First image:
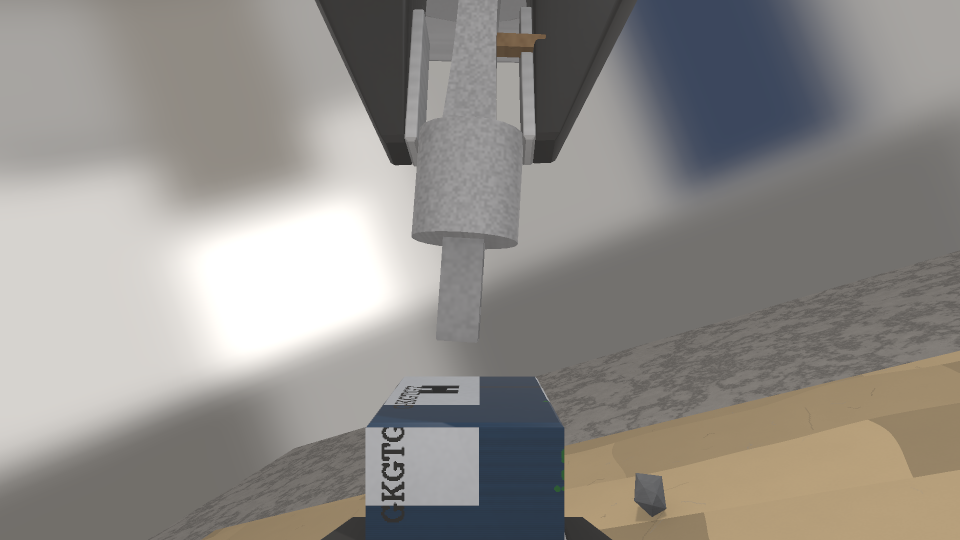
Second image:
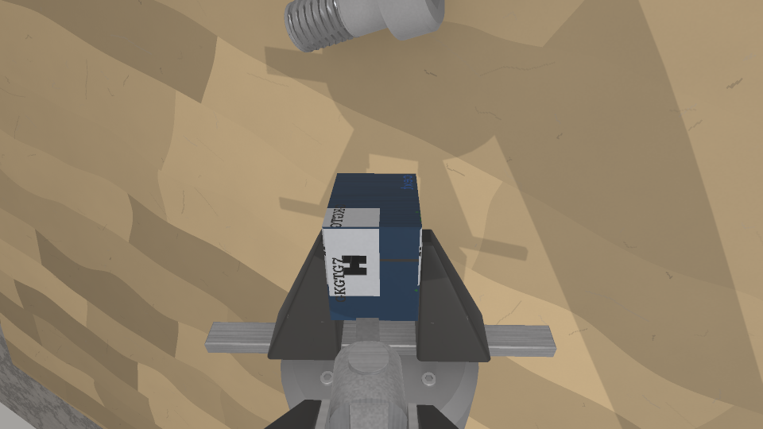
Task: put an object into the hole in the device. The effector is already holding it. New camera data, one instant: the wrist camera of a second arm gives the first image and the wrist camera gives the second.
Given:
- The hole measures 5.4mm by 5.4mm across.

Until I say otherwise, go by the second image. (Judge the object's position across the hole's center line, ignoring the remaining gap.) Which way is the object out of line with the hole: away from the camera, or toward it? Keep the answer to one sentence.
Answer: It is out of line away from the camera.

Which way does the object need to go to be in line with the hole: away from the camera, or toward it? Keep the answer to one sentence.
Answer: It needs to go toward the camera.

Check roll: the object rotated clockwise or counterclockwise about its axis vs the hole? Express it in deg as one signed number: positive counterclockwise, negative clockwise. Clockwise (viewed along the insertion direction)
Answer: -2.3

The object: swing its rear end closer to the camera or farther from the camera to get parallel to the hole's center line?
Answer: Farther

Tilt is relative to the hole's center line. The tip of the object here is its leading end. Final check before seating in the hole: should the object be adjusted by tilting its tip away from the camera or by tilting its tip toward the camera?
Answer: It should be adjusted by tilting its tip 5.4° toward the camera.

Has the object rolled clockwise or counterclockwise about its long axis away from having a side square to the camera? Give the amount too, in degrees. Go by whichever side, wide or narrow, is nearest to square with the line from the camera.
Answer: 1.3° clockwise

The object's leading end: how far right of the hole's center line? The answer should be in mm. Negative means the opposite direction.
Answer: 4.4

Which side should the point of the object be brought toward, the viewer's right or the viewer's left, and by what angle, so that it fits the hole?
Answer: The viewer's right, 3.0°

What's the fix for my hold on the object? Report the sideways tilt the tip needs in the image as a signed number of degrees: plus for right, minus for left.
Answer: 3.0°
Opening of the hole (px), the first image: [439, 389]
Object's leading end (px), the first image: [458, 340]
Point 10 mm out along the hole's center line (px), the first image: [439, 321]
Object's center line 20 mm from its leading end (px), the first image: [468, 186]
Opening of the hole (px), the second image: [354, 265]
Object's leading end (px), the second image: [367, 326]
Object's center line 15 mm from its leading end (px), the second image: [367, 376]
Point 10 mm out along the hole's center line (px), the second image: [350, 293]
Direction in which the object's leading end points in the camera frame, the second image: [-0.04, -0.41, 0.91]
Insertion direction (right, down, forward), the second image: [0.02, -0.49, 0.87]
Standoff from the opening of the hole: 8.5 mm
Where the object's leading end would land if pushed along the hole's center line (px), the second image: [369, 301]
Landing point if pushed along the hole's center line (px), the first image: [458, 408]
